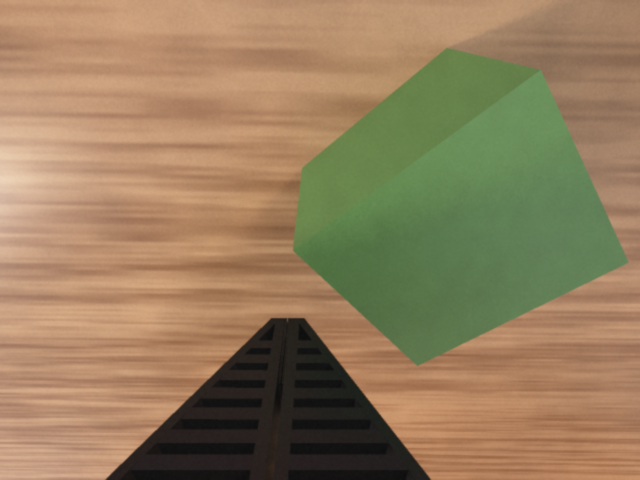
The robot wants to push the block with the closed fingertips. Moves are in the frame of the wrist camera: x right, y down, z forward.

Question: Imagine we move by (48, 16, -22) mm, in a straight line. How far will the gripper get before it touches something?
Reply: All the way

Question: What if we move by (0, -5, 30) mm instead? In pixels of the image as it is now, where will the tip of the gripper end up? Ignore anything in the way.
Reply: (295, 302)

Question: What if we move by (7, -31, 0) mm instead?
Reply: (308, 244)
